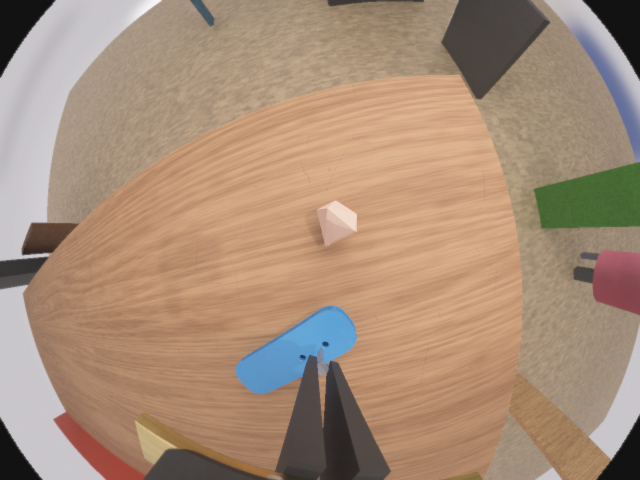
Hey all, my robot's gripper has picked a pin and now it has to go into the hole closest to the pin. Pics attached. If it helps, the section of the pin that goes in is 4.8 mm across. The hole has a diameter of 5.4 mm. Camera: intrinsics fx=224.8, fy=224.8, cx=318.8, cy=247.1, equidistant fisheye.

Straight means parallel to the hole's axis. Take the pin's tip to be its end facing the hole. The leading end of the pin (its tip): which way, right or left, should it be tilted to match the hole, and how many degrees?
Right, 7°

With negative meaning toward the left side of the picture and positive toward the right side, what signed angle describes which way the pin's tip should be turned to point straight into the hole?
+7°

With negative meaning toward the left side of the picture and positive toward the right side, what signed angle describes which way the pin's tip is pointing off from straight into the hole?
-7°

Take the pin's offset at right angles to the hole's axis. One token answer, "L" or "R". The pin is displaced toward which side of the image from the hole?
L

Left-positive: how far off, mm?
3 mm

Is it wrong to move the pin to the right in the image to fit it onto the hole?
No
